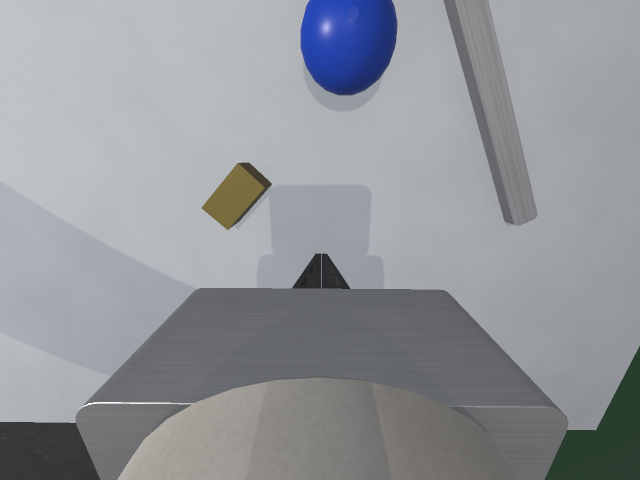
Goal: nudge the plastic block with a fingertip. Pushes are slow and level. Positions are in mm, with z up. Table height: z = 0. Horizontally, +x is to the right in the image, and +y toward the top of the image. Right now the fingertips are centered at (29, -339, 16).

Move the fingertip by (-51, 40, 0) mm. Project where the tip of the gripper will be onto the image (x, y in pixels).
(243, 202)

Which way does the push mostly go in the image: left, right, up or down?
left

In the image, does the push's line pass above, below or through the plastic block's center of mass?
Through it

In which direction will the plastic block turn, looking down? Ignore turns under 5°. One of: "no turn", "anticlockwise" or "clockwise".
no turn

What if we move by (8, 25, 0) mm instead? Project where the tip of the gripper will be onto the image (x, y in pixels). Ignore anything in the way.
(333, 223)

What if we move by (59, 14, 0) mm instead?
(407, 240)

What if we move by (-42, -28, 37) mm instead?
(250, 325)
